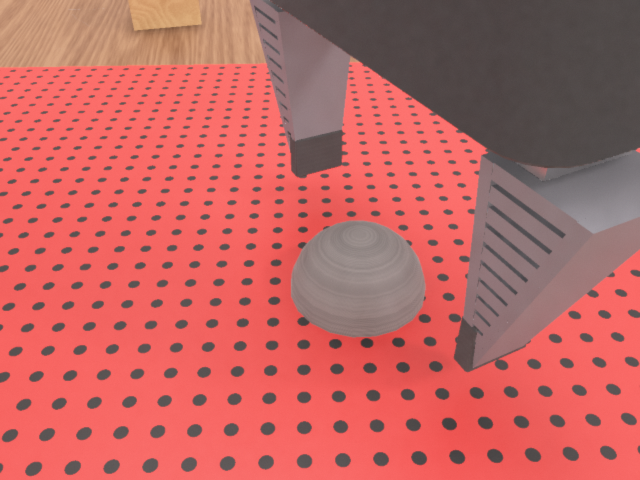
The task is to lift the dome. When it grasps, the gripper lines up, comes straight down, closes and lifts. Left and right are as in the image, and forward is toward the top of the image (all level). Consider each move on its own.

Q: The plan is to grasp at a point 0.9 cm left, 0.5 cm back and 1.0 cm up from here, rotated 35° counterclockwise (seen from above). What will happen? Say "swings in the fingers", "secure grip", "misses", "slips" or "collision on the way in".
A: misses

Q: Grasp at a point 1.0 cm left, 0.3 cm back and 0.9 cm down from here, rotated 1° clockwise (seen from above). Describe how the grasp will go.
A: It's held firmly, and lifts cleanly.

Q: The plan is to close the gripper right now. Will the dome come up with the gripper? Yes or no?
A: No

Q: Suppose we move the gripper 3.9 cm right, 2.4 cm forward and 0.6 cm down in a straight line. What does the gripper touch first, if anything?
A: Nothing

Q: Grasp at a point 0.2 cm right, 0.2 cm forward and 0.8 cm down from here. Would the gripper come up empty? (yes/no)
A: no

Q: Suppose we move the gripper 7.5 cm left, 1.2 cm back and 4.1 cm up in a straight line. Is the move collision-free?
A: Yes.
